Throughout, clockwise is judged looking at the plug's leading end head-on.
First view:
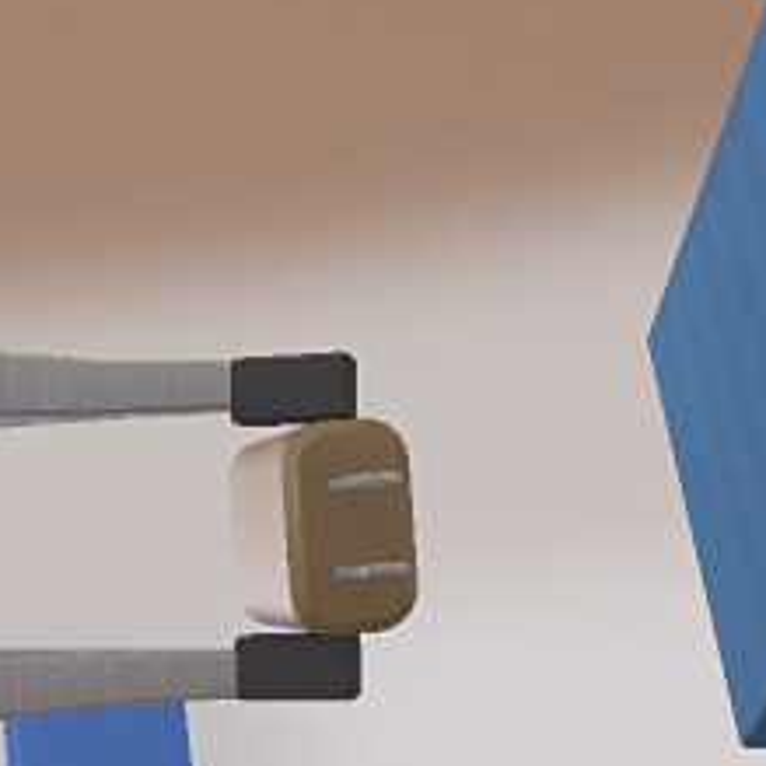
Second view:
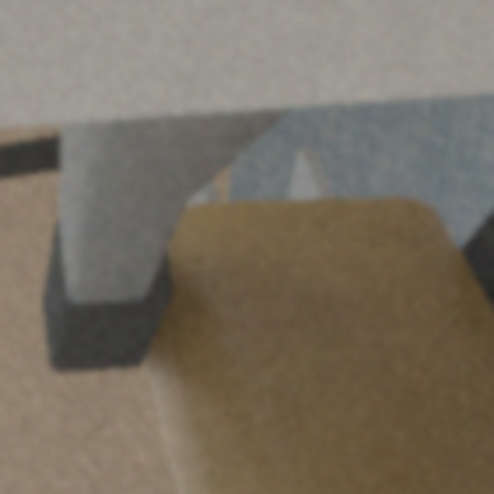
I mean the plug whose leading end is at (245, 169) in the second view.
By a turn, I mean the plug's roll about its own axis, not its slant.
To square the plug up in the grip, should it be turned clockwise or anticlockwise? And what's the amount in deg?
3° clockwise
